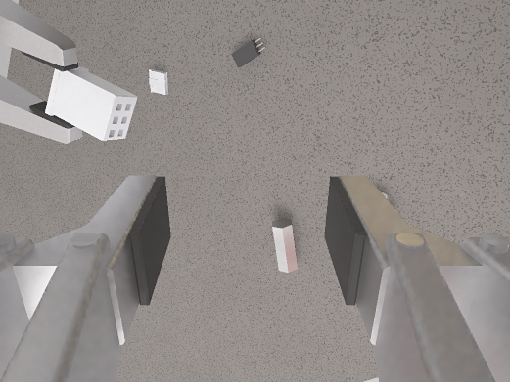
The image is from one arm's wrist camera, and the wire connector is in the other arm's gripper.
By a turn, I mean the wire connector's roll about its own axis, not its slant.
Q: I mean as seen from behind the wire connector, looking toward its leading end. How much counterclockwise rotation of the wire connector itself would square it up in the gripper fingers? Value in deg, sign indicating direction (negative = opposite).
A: -19
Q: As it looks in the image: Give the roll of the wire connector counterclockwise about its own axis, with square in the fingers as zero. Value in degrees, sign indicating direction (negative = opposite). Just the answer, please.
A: -19
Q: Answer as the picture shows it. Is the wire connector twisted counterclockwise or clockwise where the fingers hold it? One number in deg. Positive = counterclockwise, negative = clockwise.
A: -19
